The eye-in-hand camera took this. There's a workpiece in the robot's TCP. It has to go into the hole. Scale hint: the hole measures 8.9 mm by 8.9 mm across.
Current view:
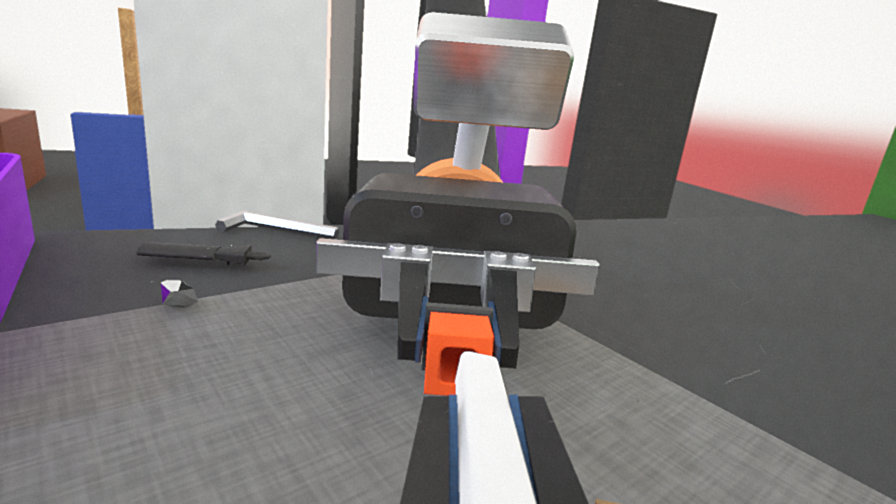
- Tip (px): [476, 372]
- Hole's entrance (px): [458, 366]
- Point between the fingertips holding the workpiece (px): [482, 407]
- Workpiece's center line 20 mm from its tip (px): [482, 412]
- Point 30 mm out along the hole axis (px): [461, 426]
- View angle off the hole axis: 21°
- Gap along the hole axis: 7 mm
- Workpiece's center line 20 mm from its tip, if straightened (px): [482, 412]
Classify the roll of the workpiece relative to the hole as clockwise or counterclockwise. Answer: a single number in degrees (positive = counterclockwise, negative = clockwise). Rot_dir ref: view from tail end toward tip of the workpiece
-7
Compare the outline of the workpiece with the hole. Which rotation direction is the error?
Clockwise
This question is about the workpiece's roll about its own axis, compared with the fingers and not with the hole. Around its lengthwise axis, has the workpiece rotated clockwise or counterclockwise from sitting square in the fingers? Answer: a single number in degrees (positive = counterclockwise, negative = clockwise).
-12
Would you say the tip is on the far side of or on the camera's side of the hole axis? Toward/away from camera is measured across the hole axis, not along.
Camera's side
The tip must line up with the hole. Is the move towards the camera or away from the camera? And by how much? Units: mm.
1 mm away
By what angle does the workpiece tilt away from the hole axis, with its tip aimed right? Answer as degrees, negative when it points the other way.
0
